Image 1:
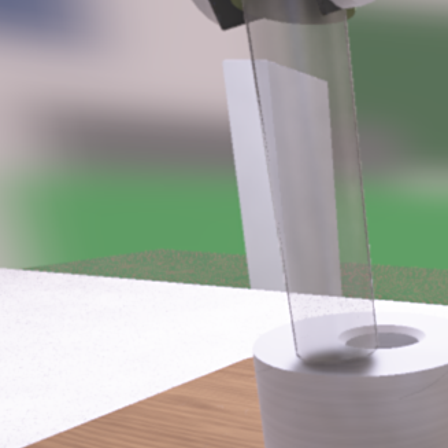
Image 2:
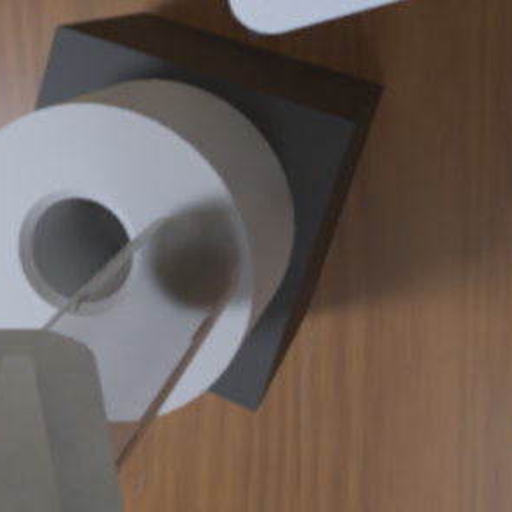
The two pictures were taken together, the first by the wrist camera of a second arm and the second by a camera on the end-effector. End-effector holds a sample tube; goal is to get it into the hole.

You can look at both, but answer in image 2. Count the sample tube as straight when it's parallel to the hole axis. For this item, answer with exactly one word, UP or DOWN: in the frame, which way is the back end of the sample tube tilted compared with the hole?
DOWN
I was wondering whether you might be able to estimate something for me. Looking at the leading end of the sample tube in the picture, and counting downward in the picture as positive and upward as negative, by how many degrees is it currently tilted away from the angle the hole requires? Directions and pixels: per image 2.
-3°
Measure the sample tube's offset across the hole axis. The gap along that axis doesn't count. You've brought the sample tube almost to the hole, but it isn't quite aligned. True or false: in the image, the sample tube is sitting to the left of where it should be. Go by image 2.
False
